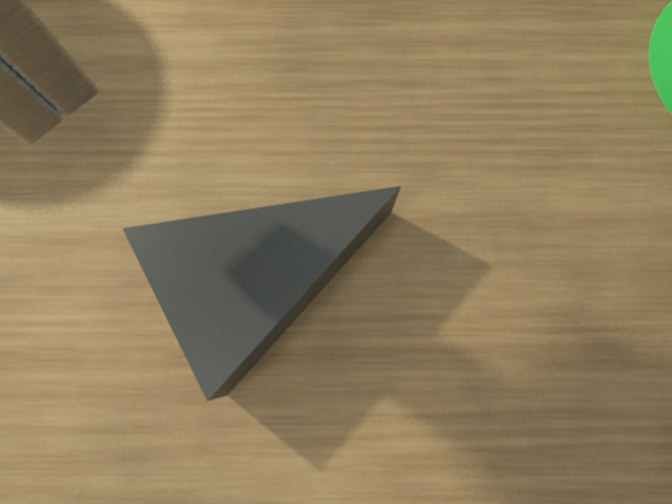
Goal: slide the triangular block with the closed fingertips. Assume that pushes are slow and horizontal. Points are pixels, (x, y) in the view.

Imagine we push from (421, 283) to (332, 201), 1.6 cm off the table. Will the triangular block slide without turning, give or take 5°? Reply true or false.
false
